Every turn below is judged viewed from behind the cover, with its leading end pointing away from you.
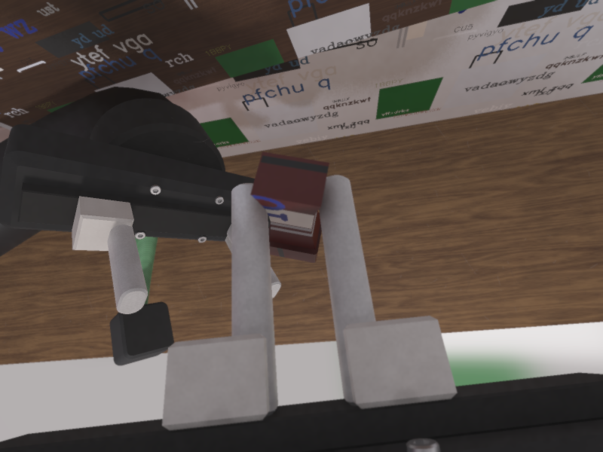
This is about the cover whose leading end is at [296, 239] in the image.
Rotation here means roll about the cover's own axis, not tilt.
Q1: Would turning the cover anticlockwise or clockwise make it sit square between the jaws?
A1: Anticlockwise
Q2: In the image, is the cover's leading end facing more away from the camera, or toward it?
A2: Away
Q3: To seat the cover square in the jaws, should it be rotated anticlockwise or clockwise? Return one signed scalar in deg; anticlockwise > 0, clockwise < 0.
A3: 16.6
